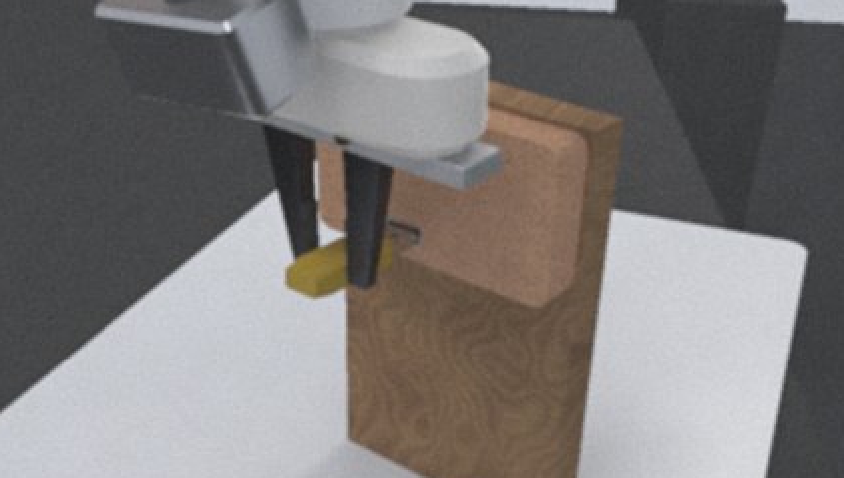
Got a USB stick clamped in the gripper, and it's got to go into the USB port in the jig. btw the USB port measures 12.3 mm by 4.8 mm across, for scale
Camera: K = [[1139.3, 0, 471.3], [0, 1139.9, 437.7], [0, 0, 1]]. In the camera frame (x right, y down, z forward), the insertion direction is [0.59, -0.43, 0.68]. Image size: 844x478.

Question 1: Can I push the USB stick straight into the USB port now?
Yes. It's lined up and straight, so push it straight in.

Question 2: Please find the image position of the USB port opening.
(403, 232)

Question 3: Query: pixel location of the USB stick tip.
(399, 234)

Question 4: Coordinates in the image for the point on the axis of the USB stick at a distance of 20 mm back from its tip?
(357, 255)

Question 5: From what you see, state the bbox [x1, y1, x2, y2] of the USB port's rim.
[388, 219, 418, 245]

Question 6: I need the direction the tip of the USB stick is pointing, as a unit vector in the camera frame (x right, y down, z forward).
[0.59, -0.44, 0.68]

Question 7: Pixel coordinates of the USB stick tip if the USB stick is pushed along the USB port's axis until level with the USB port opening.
(403, 232)

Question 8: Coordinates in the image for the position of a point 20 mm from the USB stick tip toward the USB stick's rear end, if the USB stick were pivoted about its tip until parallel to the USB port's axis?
(357, 255)
